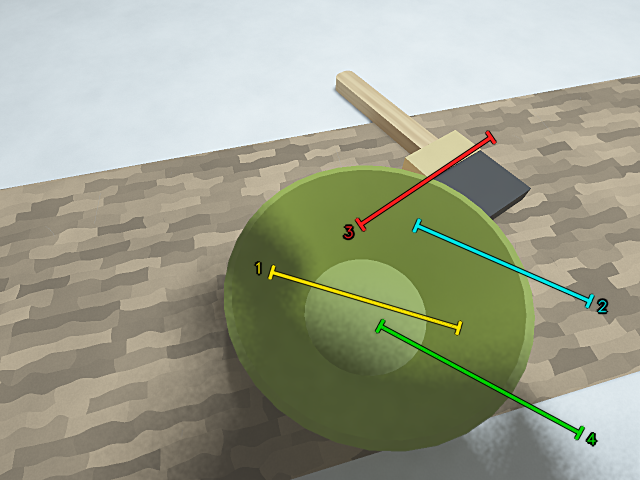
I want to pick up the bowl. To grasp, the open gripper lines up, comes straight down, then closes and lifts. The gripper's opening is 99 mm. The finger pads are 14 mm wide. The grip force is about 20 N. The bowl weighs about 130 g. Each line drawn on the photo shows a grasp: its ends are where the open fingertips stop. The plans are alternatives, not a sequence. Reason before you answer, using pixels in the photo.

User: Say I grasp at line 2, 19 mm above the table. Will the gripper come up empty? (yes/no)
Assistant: Open fingertips: (416, 225) and (589, 301)
Way in: a finger hits the bowl at (433, 185).
Answer: yes

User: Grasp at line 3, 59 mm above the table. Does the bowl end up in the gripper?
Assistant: Open fingertips: (360, 224) and (490, 137)
Way in: clear.
Between the pads: nothing. They close 8 mm short of it.
Answer: No.
